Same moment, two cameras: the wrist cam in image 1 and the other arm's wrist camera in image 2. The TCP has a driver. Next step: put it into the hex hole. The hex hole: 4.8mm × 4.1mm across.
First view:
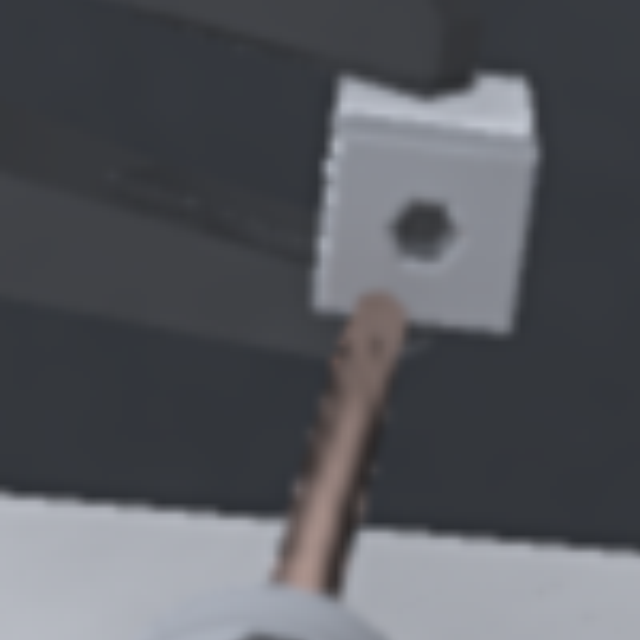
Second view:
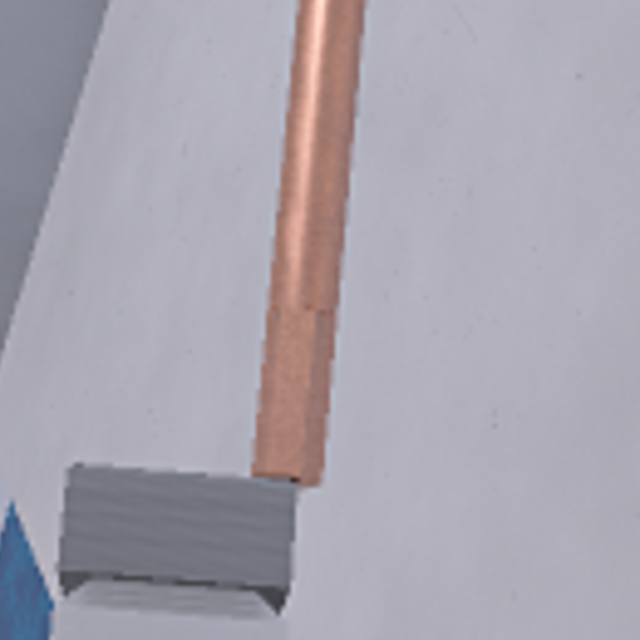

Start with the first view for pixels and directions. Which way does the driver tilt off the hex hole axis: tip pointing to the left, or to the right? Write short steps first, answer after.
Tip at (379, 315)
30 mm back along its center line: (334, 482)
If it were straight, that would be at (374, 475)
The difference has a component of 40.8 px to the left
At about 16.92 px/mm, that's 40.8 / 16.92 = 2.4 mm
Its back end leans asin(2.4 / 30) = 5° that way, so its tip points to the right
Answer: Right

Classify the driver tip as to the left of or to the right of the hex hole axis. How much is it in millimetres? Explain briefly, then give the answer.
Tip at (379, 315), hex hole at (425, 234)
Gap along the axis ≈ 0.6 mm
Pushed straight in, it lands at (379, 312)
Its miss has a component of 45.8 px to the left
Scale that way ≈ 14.5 px/mm
Offset = 45.8 / 14.5 = 3.2 mm
Answer: Left, 3.2 mm

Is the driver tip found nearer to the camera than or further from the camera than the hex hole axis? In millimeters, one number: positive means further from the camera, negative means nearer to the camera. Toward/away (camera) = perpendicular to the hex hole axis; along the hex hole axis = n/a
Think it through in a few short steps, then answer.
The first view: tip at (379, 315), hex hole at (425, 234)
The second view: tip at (286, 484), hex hole at (181, 494)
Let g be the gap along the axis, d the offset away from the first view's camera, and s the offset to the right in the first view
s ≈ -3.2 mm
In the first view it looks 5.5 mm out along the axis: 0.29 g + 0.96 d + 0.03 s = 5.5
In the second view it looks 1.1 mm out along the axis: 0.98 g - 0.03 d - 0.19 s = 1.1
Solving: g = 0.7 mm, d = 5.6 mm
Answer: +5.6

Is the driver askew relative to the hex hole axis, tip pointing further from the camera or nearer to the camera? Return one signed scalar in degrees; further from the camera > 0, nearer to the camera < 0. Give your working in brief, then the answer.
Tip at (379, 315)
30 mm back along its center line: (334, 482)
If it were straight, that would be at (374, 475)
The difference has a component of 7.1 px further from the camera
At about 15.81 px/mm, that's 7.1 / 15.81 = 0.4 mm
Its back end leans asin(0.4 / 30) = 1° that way, so its tip points nearer to the camera
Answer: -1

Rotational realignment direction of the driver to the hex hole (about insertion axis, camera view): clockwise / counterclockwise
clockwise

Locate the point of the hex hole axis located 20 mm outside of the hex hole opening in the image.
(427, 328)

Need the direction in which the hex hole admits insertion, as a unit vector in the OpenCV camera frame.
[0.03, -0.27, 0.96]

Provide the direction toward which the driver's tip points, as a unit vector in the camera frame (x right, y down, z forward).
[0.11, -0.29, 0.95]

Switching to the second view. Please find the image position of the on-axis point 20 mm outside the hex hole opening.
(207, 174)

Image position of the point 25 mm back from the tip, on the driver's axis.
(325, 74)

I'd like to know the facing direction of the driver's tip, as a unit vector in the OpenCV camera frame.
[-0.10, 0.96, -0.27]

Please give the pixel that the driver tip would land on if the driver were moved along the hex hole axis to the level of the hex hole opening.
(285, 494)

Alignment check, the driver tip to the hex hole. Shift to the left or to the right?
Left

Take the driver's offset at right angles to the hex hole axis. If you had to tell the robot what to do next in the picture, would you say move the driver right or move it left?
I'd say move it left.
